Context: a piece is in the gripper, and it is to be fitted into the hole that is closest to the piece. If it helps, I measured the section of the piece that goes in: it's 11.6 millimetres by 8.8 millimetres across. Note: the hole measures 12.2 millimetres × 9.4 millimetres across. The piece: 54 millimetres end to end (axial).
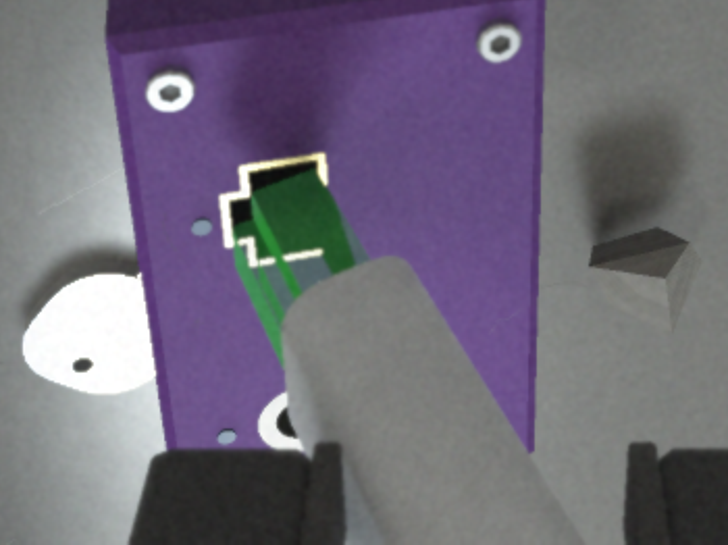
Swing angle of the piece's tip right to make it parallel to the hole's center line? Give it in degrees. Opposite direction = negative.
16

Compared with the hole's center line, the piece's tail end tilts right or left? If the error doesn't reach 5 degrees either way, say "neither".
Right

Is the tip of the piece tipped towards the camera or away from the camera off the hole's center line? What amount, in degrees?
Towards, 1 degree

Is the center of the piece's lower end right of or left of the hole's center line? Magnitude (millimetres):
Left, 0.1 mm
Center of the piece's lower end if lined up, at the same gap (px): [291, 254]
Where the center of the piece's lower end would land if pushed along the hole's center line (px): [281, 180]
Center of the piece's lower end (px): [286, 223]
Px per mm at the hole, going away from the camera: 7.4
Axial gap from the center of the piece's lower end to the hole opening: 6.0 mm

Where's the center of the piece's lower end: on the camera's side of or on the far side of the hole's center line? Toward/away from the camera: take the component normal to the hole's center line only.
Camera's side

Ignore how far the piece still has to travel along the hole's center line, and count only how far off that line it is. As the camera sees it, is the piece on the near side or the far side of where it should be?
the near side
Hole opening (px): [286, 210]
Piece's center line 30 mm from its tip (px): [425, 482]
